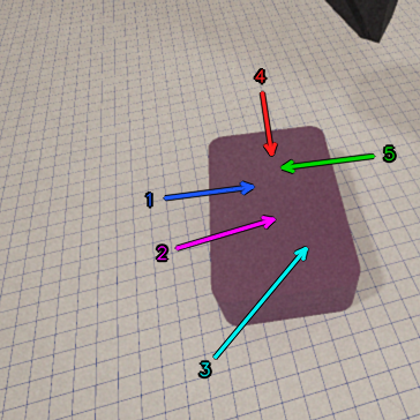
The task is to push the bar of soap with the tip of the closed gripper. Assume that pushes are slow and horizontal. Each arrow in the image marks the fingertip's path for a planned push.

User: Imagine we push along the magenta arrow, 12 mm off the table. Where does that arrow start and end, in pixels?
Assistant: From (177, 248) to (273, 219)

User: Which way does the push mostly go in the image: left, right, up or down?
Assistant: right

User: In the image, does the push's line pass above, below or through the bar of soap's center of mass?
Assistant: Through it

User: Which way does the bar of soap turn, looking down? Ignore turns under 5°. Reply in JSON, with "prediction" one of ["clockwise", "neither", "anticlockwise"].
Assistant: {"prediction": "neither"}
